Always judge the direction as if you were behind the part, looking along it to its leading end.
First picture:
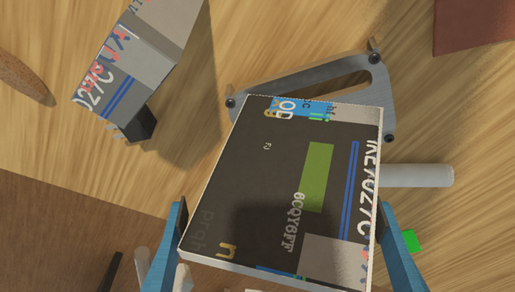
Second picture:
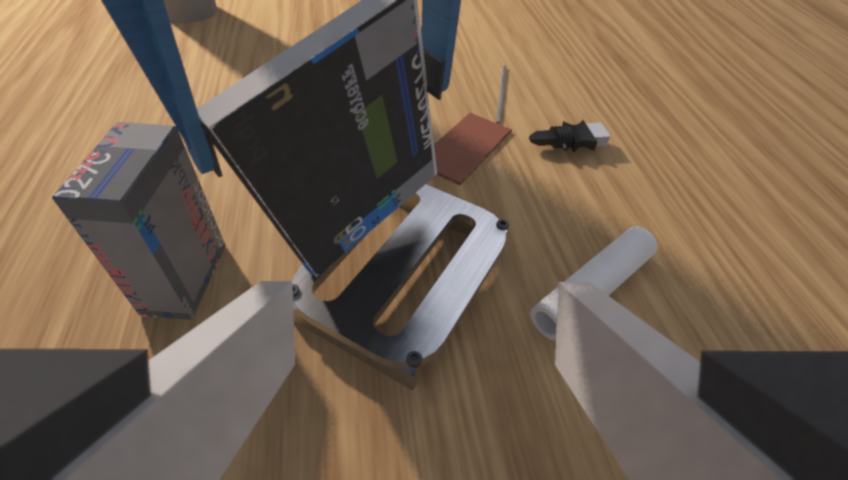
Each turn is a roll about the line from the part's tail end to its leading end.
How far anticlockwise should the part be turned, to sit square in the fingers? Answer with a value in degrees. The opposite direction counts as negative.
-7.0
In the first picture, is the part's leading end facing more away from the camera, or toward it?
away
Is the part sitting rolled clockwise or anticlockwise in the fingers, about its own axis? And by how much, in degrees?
anticlockwise, 7.0 deg
